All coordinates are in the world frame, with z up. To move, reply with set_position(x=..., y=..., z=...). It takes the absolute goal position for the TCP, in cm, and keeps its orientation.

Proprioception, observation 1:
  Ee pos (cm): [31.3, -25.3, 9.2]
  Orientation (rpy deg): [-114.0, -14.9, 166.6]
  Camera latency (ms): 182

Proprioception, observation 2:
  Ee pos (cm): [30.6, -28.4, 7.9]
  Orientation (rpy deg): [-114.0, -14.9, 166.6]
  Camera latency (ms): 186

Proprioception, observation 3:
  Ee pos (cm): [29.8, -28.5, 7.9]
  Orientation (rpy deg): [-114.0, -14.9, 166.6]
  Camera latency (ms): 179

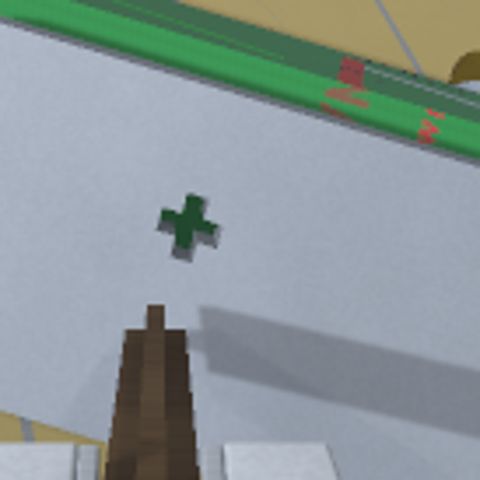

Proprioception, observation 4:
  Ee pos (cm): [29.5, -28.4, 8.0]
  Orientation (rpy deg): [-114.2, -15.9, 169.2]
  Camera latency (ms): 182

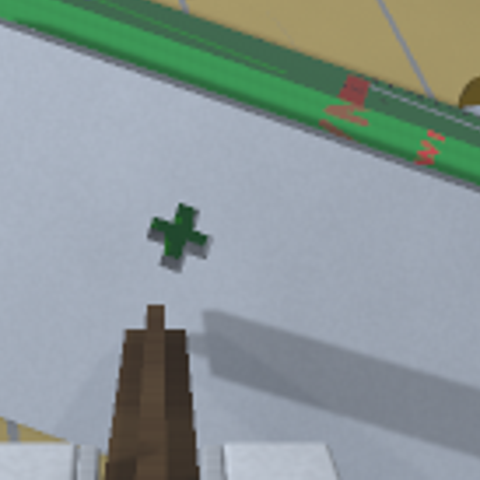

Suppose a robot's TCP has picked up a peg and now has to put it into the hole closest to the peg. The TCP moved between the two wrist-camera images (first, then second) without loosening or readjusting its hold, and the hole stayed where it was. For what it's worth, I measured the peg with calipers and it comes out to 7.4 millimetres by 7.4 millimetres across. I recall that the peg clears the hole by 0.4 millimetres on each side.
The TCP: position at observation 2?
[30.6, -28.4, 7.9]

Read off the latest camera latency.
182 ms
